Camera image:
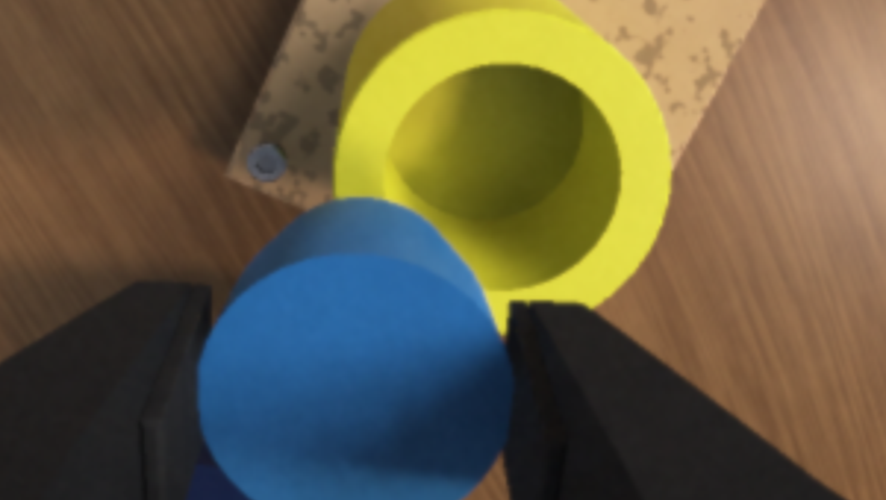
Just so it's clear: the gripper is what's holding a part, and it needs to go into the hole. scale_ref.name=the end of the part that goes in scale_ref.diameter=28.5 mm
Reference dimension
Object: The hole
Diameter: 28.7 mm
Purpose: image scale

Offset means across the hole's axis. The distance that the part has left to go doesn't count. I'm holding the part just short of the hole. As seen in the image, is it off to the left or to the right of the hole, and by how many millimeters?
To the left, 18.5 mm

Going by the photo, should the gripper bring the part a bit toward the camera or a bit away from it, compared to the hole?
A bit toward the camera, 8.9 mm.
